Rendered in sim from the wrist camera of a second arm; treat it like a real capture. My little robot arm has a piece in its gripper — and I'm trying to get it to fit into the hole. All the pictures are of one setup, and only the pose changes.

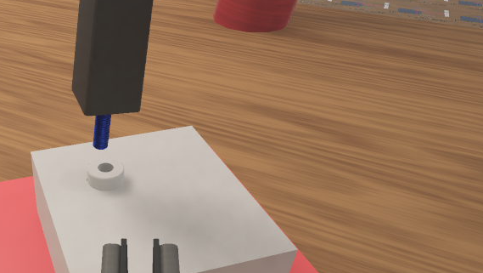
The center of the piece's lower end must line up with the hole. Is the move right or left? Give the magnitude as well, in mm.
2.2 mm right
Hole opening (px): (105, 167)

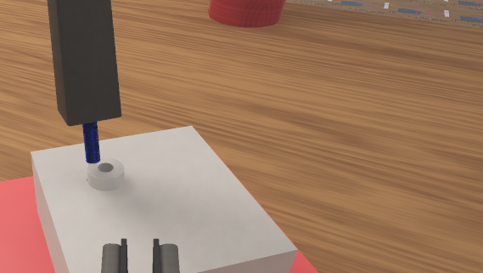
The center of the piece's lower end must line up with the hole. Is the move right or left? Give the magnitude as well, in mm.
5.0 mm right
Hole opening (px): (105, 167)

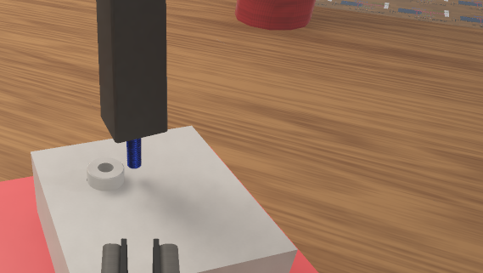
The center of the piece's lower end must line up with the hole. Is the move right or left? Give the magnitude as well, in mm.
11.6 mm left
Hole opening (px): (105, 167)

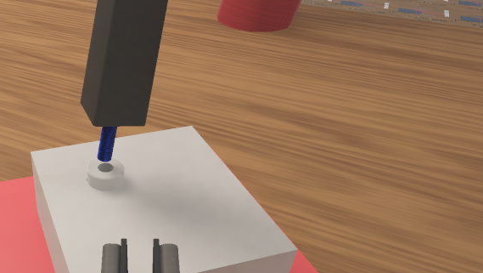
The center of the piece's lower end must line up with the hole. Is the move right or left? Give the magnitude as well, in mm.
0.6 mm right
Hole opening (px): (105, 167)

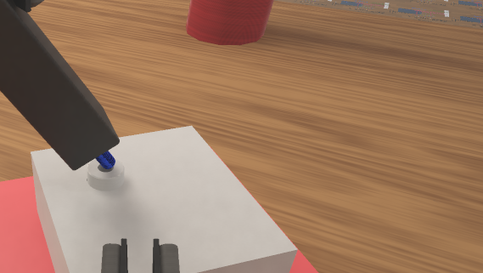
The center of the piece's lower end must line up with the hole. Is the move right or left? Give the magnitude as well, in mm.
1.3 mm left
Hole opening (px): (105, 167)

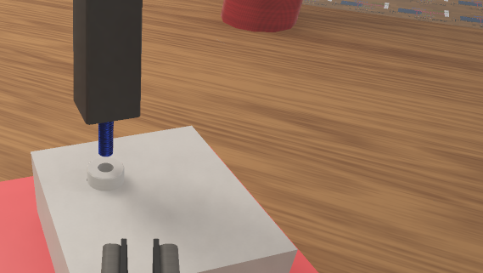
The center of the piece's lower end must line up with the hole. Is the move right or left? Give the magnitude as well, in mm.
0.0 mm
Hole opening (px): (105, 167)

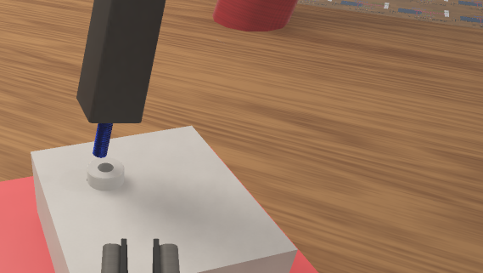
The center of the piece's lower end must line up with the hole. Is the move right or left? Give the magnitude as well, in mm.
2.4 mm right
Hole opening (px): (105, 167)

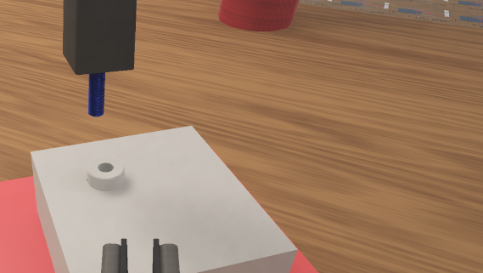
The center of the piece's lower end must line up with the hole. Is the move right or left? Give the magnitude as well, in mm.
3.7 mm right
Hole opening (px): (105, 167)
